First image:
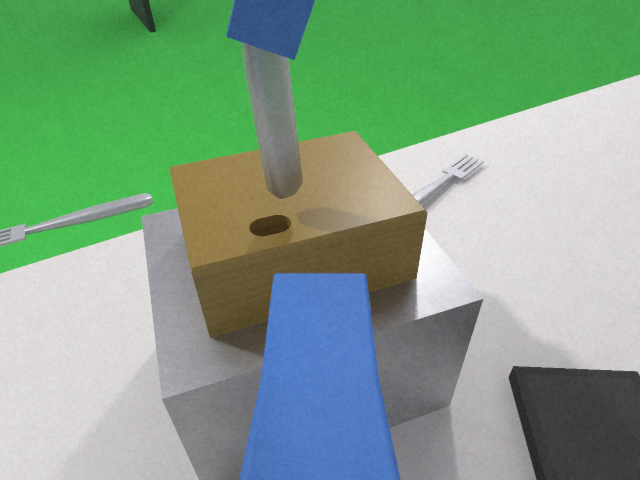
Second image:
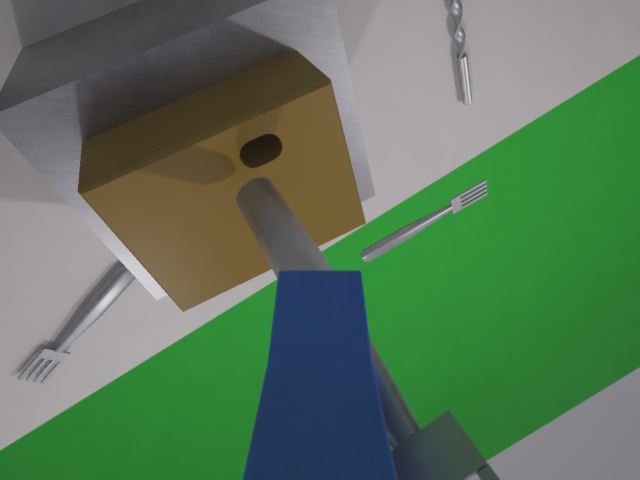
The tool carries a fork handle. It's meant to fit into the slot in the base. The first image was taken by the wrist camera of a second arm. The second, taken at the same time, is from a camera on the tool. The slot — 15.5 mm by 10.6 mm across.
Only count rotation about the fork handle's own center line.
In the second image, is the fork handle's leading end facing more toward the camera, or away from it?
Away
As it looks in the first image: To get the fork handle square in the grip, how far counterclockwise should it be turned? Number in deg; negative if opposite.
-27
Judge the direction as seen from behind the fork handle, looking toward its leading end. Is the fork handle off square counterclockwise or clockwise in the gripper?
Counterclockwise
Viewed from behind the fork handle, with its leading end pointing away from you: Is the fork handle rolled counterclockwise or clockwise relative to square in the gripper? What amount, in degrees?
Counterclockwise, 27 degrees
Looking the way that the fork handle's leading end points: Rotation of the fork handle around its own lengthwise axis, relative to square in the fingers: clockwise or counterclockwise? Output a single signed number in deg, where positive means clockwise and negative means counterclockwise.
-27
